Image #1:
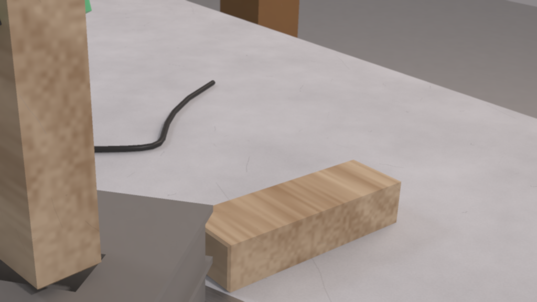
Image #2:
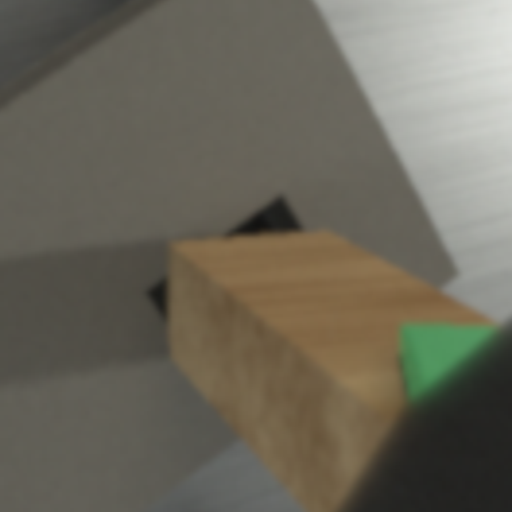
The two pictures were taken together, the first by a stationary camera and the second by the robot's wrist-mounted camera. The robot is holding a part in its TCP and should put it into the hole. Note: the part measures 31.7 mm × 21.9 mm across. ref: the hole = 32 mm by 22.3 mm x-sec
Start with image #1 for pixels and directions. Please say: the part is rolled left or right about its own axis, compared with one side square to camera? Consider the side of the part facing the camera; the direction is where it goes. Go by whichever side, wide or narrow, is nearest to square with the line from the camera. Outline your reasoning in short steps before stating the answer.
Across its leading end, its midline runs from (14, 269) to (71, 246)
Square to the camera, that would run from (10, 262) to (75, 253)
So it's rolled about 27° right
=> right
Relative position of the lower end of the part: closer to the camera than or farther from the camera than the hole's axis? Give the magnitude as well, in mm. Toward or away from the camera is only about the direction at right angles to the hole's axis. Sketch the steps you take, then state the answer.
Image #1: leading end at (43, 257), hole at (44, 265)
Image #2: leading end at (248, 291), hole at (243, 287)
Let g be the gap along the axis, d the offset away from image #1's camera, and s the offset to the right in image #1
s ≈ -0.1 mm
In image #1 it looks 2.4 mm out along the axis: 0.85 g + 0.52 d = 2.4
In image #2 it looks 1.2 mm out along the axis: 0.42 g - 0.88 d - 0.2 s = 1.2
Solving: g = 2.8 mm, d = 0.0 mm
=> 0.0 mm
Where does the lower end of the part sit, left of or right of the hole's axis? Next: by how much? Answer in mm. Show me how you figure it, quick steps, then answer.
Leading end at (43, 257), hole at (44, 265)
Gap along the axis ≈ 2.8 mm
Pushed straight in, it lands at (44, 265)
Its miss has a component of 0.2 px left
Scale that way ≈ 3.31 px/mm
Offset = 0.2 / 3.31 = 0.1 mm
=> 0.1 mm left
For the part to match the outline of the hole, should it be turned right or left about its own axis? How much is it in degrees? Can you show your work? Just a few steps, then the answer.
Across its leading end, its midline runs from (14, 269) to (71, 246)
Matched to the hole, that would run from (27, 274) to (58, 242)
So it's rolled about 32° left
=> 32 deg right
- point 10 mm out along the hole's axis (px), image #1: (41, 237)
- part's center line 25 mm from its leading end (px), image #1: (36, 186)
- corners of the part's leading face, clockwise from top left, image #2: (172, 246), (321, 235), (318, 333), (173, 349)
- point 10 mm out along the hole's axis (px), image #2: (261, 301)
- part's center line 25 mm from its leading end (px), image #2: (298, 330)
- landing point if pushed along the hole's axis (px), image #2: (243, 287)
